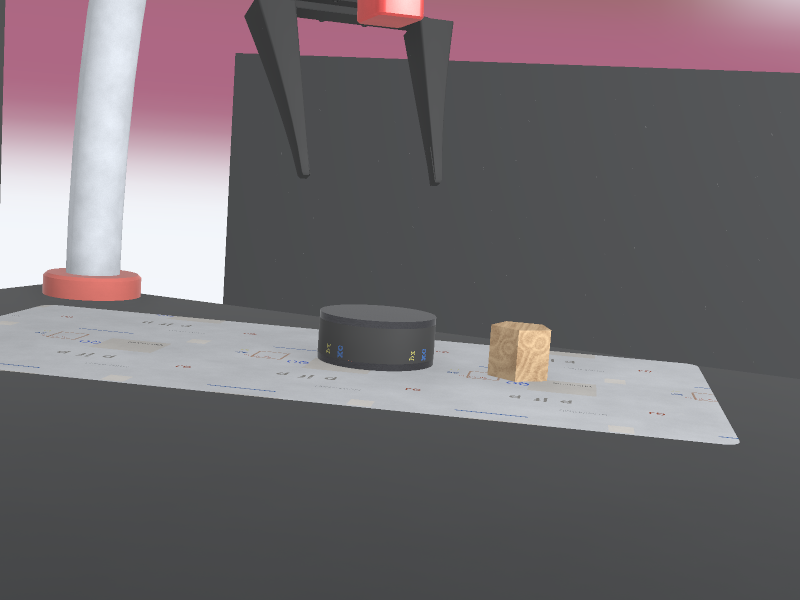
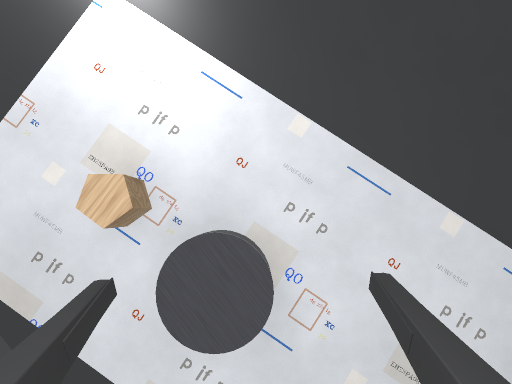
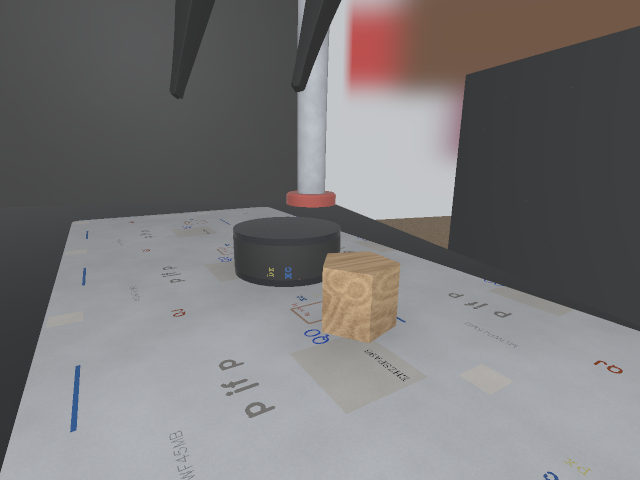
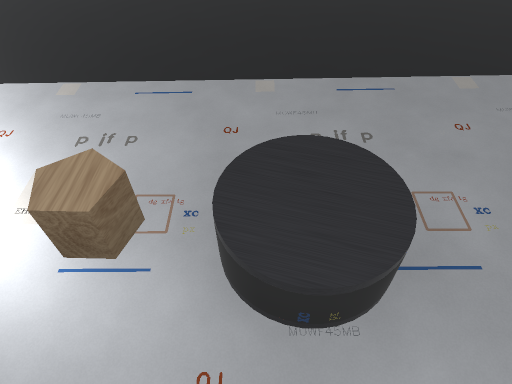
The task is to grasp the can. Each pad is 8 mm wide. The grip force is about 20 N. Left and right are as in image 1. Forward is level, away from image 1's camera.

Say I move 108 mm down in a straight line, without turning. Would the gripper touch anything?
Yes.
